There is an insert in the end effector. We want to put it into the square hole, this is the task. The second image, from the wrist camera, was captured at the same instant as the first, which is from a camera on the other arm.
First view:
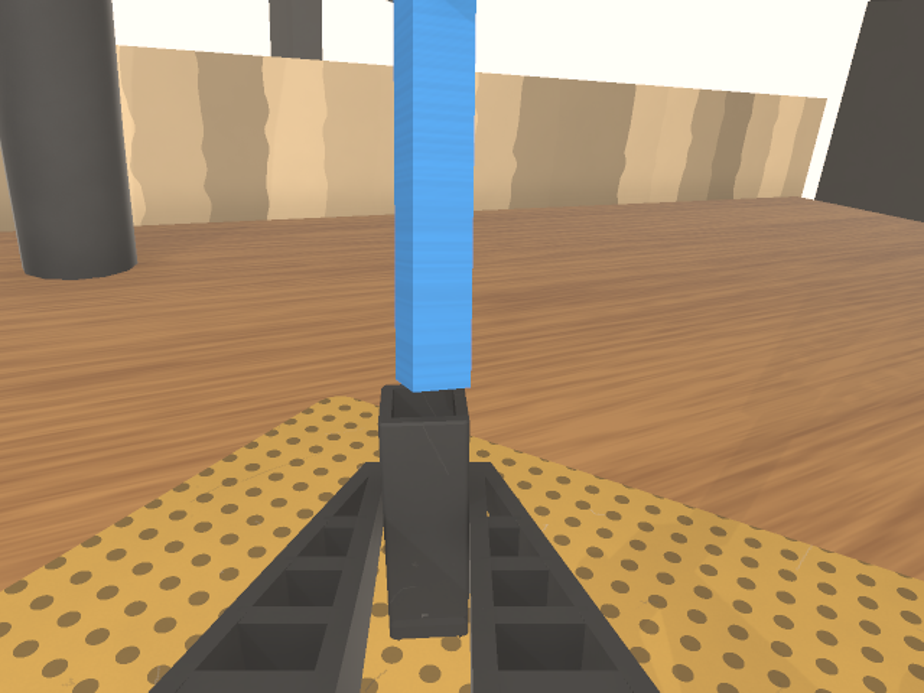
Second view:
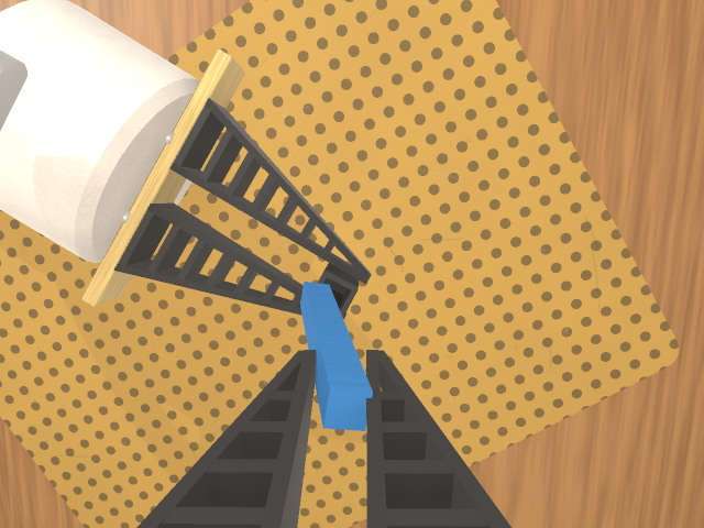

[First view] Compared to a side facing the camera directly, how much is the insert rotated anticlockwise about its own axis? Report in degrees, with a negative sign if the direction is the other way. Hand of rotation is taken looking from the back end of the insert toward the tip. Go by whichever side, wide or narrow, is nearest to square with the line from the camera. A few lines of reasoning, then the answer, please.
Across its tip, its midline runs from [403, 385] to [459, 381]
Square to the camera, that would run from [402, 383] to [461, 383]
So it's rolled about 19° anticlockwise
=> 19

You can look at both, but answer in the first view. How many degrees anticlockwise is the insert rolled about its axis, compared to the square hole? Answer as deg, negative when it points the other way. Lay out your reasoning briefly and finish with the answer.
Across its tip, its midline runs from [403, 385] to [459, 381]
Matched to the square hole, that would run from [402, 383] to [461, 383]
So it's rolled about 18° anticlockwise
=> 18

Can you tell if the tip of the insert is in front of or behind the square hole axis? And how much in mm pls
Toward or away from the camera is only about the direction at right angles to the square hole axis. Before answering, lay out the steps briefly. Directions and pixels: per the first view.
Tip at [432, 383], square hole at [423, 401]
Gap along the axis ≈ 6.1 mm
Pushed straight in, it lands at [432, 419]
Its miss has a component of 17.8 px toward the viewer
Scale that way ≈ 3.03 px/mm
Offset = 17.8 / 3.03 = 5.9 mm
=> in front, 5.9 mm

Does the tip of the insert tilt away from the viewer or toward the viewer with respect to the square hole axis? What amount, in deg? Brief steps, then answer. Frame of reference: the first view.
If it were straight, the insert would be seen about 64° from end-on
It's seen about 77° from end-on
Its back end leans 77 - 64 = 13° away from the viewer, so its tip points toward the viewer
=> toward, 13°

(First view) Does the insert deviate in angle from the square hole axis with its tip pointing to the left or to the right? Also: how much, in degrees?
left, 1°

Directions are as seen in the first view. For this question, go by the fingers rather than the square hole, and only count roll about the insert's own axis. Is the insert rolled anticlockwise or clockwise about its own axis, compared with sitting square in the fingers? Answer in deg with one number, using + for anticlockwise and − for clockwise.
-11
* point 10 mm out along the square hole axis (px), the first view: [421, 344]
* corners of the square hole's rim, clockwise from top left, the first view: [393, 388], [452, 387], [456, 415], [391, 417]
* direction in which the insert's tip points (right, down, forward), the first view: [-0.01, 0.99, 0.17]
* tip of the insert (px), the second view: [314, 294]
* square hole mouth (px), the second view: [332, 296]
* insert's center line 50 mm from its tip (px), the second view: [332, 355]
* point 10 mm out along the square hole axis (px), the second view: [330, 301]
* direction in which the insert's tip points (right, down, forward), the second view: [-0.16, -0.25, 0.96]
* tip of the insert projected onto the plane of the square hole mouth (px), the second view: [316, 291]
